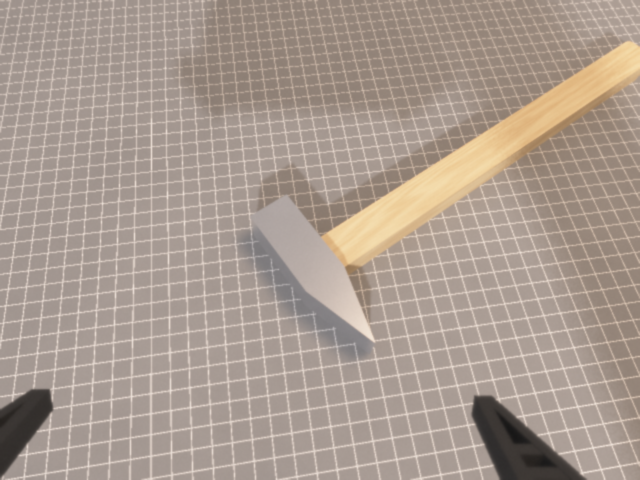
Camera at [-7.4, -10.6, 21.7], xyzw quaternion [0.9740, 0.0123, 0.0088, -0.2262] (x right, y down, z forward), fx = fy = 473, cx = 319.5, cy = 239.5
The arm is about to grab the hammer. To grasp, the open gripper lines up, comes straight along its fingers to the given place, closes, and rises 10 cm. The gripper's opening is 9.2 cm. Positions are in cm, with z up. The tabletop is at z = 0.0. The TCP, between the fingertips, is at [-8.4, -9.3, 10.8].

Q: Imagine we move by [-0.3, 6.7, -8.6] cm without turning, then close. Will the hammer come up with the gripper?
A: No.

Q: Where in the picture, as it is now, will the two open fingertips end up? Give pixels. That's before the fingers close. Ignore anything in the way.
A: [181, 267] and [388, 270]

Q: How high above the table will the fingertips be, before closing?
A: 2.2 cm

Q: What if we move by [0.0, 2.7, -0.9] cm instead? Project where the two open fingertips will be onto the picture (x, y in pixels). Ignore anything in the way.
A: [96, 296] and [449, 302]

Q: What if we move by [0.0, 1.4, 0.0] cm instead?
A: [68, 335] and [465, 341]
